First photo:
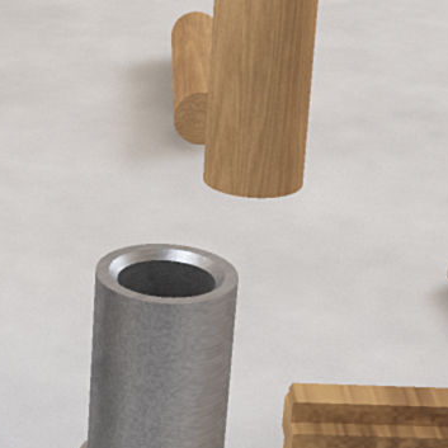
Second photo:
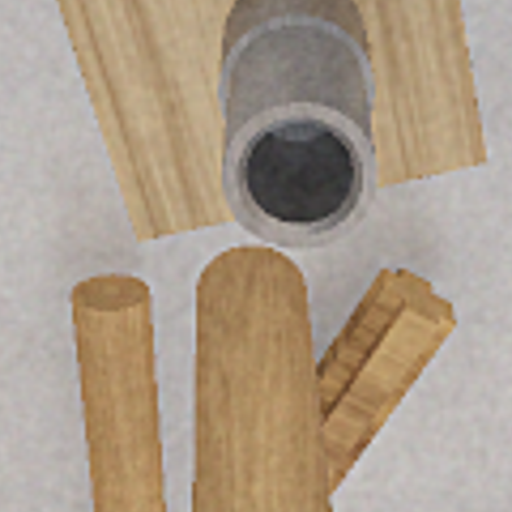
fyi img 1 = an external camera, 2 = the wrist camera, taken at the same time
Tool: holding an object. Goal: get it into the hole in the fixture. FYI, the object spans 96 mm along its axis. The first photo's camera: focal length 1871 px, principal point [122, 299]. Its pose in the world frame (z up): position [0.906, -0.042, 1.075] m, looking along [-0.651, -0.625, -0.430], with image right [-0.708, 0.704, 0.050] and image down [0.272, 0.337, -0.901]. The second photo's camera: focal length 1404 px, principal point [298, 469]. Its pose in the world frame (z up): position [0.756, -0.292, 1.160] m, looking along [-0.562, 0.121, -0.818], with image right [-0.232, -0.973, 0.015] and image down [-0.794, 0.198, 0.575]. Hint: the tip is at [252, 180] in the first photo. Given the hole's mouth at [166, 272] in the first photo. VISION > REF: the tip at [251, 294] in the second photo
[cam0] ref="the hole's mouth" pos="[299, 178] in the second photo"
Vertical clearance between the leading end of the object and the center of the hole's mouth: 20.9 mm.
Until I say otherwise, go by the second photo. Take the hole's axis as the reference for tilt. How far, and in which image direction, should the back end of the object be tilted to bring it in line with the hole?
2° to the left
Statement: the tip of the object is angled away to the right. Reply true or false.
false
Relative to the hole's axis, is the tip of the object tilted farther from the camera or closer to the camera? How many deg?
Closer, 1°
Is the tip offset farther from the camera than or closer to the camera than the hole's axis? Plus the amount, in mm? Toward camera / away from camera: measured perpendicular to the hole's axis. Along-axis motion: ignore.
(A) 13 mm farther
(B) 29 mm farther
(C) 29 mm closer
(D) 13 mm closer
A
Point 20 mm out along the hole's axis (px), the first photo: [173, 180]
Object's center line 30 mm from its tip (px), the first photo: [263, 31]
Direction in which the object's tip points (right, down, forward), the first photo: [-0.04, 0.92, 0.40]
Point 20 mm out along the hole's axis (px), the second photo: [301, 225]
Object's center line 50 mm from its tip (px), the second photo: [259, 458]
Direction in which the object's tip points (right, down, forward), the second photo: [-0.05, -0.58, 0.81]
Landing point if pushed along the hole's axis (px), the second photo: [253, 242]
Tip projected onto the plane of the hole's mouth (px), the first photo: [244, 278]
